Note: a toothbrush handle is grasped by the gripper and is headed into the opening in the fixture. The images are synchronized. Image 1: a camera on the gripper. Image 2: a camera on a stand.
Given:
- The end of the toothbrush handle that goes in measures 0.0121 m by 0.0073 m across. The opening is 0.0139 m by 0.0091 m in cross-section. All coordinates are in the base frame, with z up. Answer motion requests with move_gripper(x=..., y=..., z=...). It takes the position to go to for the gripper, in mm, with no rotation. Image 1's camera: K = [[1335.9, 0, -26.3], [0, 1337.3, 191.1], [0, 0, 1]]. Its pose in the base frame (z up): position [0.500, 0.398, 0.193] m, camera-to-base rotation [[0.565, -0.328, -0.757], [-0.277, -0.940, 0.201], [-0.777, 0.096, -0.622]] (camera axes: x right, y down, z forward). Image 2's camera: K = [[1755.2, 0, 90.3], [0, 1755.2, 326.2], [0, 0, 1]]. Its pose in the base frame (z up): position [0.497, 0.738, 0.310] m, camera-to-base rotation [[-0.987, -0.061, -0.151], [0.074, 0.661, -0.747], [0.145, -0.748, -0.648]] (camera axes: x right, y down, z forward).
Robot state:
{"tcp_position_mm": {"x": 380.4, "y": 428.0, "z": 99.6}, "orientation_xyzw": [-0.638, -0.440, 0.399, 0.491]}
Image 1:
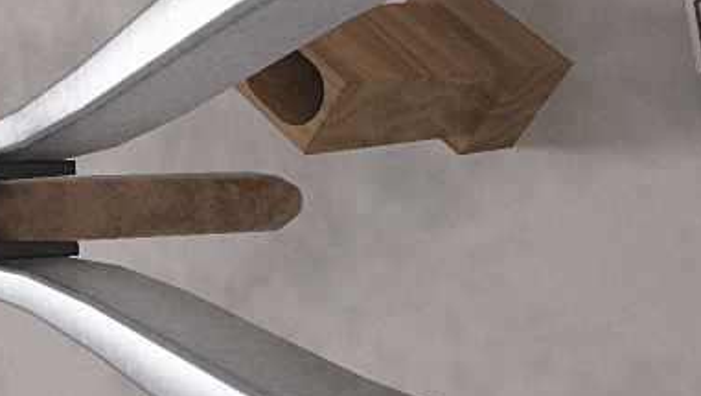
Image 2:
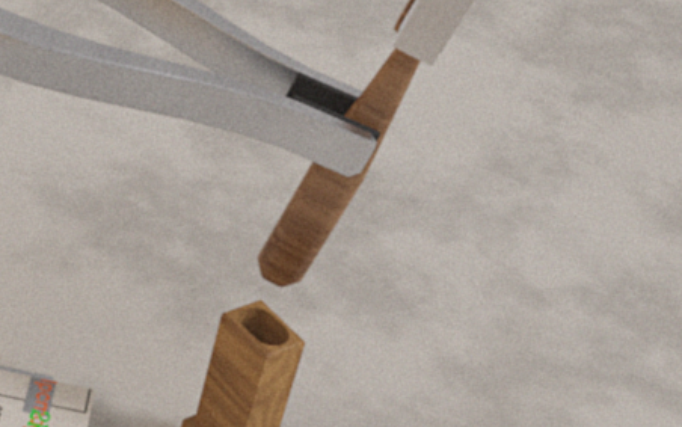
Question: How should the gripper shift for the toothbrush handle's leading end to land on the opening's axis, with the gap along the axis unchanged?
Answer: move_gripper(x=384.6, y=443.1, z=99.6)
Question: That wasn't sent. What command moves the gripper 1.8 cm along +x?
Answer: move_gripper(x=398.4, y=428.0, z=99.6)
